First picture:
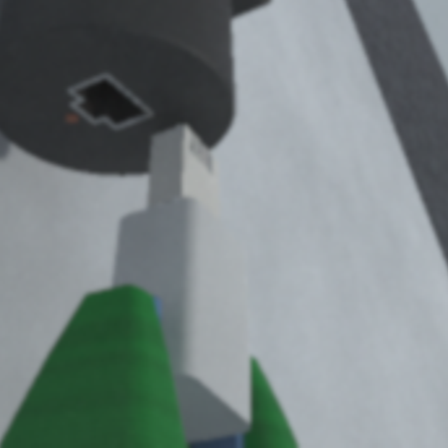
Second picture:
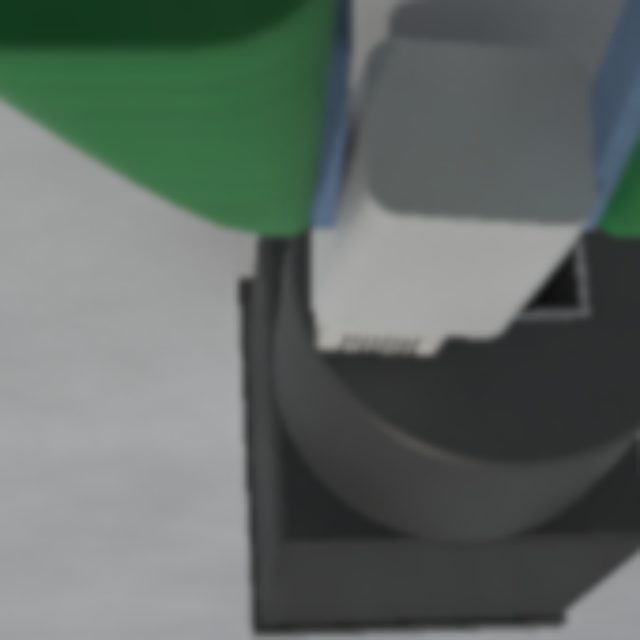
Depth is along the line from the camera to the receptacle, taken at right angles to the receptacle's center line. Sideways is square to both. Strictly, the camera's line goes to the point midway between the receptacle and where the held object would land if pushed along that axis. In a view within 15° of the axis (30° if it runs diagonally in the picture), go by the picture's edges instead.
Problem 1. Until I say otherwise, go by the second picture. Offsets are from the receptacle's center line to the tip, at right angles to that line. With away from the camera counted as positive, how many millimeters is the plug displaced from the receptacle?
-11.1 mm
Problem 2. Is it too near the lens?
Yes
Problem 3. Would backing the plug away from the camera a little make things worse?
No
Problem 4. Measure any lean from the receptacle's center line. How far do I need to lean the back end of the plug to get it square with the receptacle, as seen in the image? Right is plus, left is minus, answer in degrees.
-5°
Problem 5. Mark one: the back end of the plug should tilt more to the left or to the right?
left
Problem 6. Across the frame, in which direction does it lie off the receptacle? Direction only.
left
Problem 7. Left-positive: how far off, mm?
11.9 mm
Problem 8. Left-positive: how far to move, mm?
-11.9 mm
